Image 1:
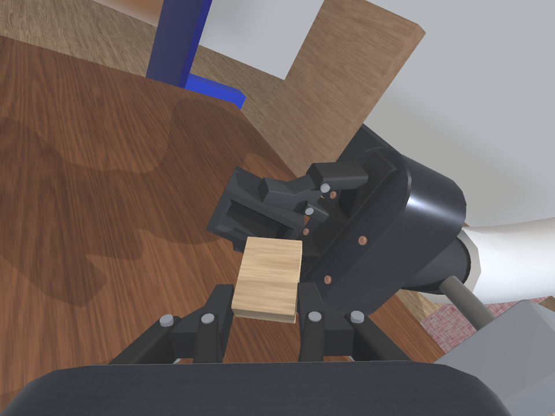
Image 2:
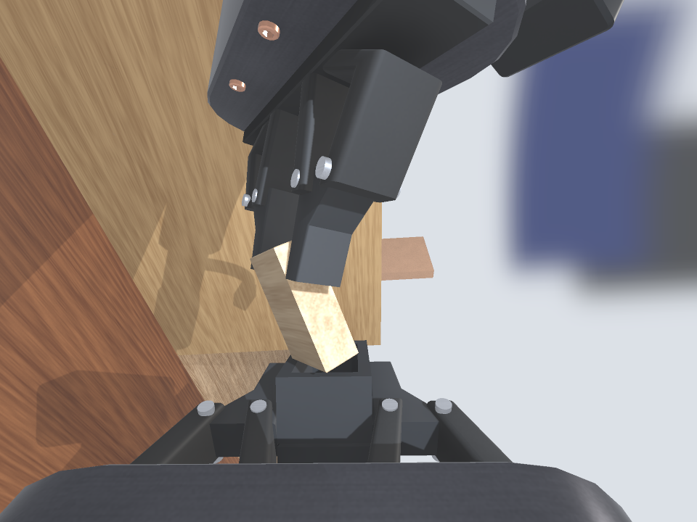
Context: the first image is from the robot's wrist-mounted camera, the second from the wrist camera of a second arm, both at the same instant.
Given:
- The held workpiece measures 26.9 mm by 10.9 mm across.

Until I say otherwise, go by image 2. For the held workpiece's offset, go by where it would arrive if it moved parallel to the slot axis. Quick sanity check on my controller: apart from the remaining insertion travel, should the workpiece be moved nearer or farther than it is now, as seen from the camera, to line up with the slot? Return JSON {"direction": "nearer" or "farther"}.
{"direction": "farther"}
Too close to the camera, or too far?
Too close.
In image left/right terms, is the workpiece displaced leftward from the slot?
Yes
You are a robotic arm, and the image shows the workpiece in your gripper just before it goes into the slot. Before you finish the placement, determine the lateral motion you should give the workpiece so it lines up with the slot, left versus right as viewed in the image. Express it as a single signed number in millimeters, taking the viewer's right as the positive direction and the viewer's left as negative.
+2 mm
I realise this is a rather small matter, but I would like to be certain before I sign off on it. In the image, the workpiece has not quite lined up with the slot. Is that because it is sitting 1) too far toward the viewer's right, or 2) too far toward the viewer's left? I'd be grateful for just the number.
2
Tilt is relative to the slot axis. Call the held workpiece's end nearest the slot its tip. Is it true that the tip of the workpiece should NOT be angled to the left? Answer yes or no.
no
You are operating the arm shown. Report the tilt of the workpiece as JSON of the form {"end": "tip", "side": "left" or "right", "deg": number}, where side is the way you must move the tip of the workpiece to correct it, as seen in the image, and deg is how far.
{"end": "tip", "side": "left", "deg": 21}
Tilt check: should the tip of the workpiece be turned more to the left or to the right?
left
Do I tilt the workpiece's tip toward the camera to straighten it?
Yes.
